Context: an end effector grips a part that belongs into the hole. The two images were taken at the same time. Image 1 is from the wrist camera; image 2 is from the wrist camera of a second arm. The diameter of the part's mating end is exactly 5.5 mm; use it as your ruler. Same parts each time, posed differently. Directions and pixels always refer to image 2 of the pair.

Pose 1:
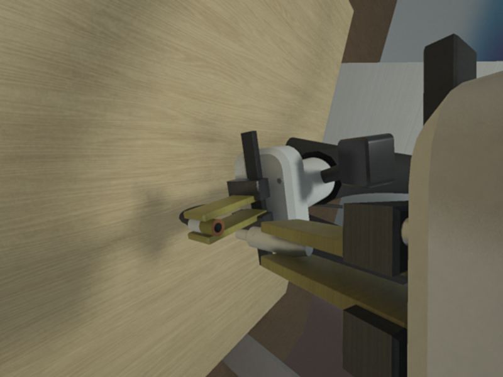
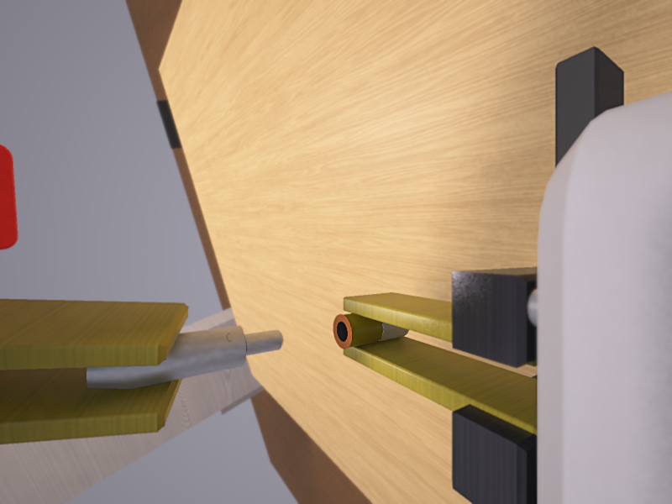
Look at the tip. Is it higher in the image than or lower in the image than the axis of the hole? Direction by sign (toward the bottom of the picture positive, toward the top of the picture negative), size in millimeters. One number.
-0.7
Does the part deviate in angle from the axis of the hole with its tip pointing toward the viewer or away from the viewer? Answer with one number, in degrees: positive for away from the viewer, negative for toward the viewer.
-1
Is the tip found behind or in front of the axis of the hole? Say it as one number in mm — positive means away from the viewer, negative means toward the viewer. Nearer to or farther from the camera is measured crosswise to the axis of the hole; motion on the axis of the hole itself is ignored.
2.4
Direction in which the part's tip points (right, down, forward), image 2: [0.85, 0.00, 0.53]

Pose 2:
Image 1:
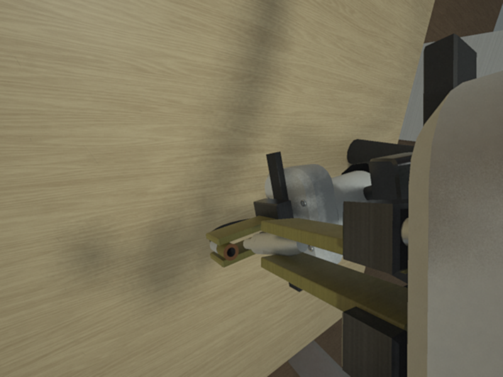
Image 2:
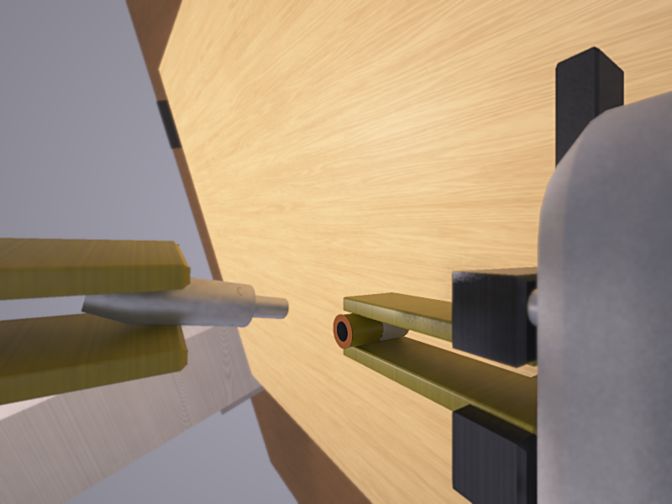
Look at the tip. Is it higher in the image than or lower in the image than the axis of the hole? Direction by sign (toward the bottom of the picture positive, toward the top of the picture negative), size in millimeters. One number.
-8.4
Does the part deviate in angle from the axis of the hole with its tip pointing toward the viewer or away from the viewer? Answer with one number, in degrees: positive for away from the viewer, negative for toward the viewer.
9
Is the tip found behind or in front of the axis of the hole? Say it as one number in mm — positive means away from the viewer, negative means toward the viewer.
-4.2
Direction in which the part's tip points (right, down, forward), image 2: [0.77, 0.18, 0.62]

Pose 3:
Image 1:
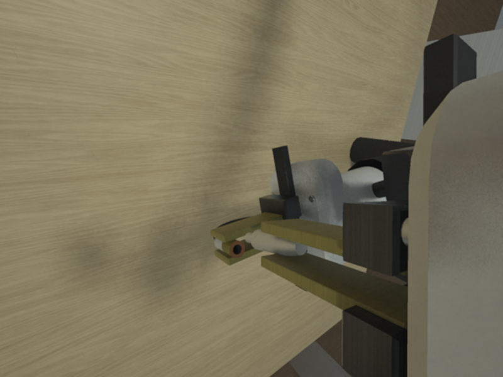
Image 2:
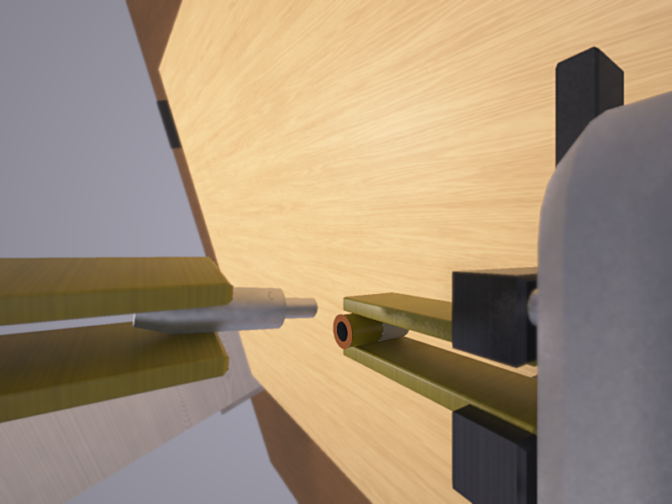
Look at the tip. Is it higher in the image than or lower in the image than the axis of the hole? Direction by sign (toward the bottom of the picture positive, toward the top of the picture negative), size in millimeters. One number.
-7.7
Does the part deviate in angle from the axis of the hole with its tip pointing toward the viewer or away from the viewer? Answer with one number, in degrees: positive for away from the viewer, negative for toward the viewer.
3
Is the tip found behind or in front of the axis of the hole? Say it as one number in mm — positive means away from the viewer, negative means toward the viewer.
-5.1
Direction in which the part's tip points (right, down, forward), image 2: [0.82, 0.09, 0.56]

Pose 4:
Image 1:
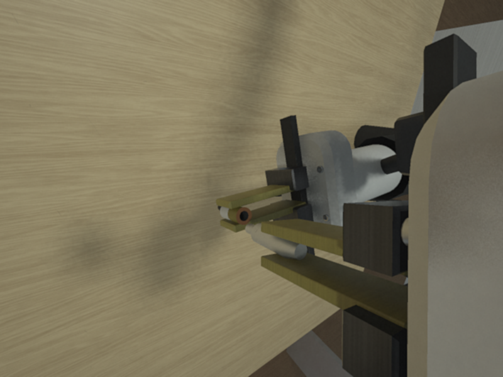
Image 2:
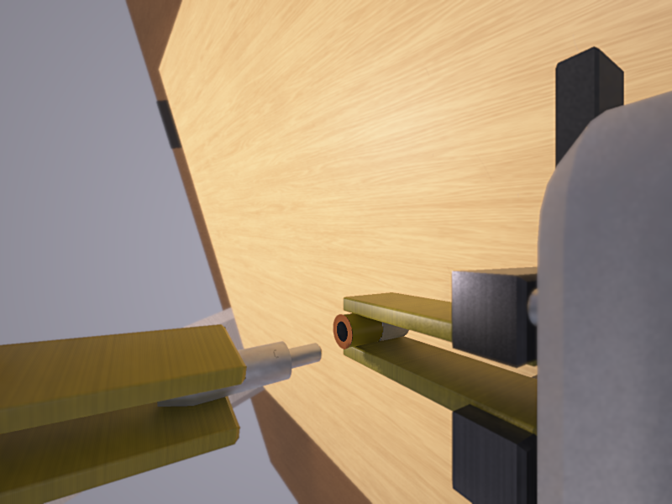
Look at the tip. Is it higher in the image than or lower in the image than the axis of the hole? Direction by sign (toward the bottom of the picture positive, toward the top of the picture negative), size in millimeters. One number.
4.5
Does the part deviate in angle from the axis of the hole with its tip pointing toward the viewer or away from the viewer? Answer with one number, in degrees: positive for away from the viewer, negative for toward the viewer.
-1
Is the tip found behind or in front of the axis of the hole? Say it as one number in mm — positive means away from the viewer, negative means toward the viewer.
3.6
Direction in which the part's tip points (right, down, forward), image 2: [0.85, -0.04, 0.53]

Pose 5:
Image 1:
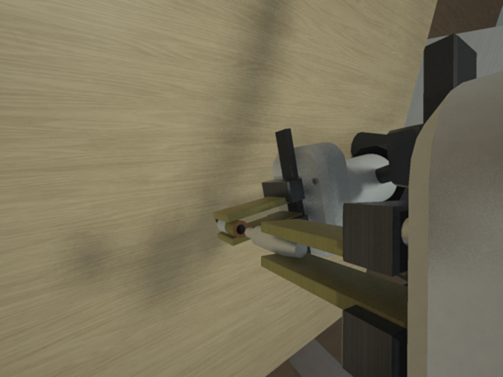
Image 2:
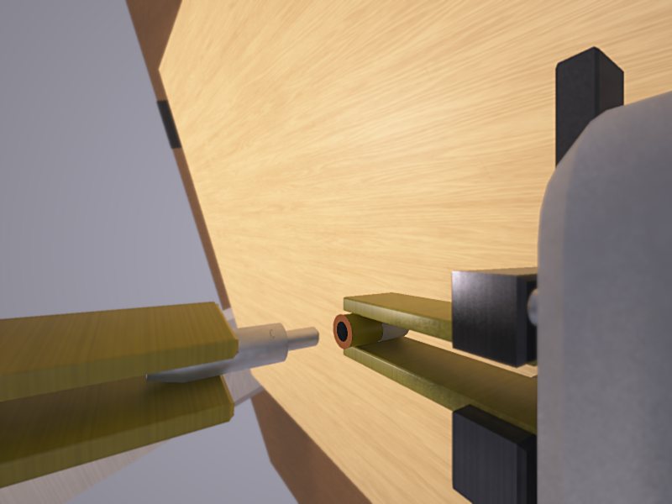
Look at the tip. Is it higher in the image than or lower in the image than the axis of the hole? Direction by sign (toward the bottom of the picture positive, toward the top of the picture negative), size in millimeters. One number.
0.0
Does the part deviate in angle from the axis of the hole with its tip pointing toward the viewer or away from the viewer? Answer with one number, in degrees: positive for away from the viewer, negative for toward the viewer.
0
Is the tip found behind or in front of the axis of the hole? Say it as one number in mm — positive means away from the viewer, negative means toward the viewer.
0.0
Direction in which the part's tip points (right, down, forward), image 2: [0.84, 0.00, 0.54]
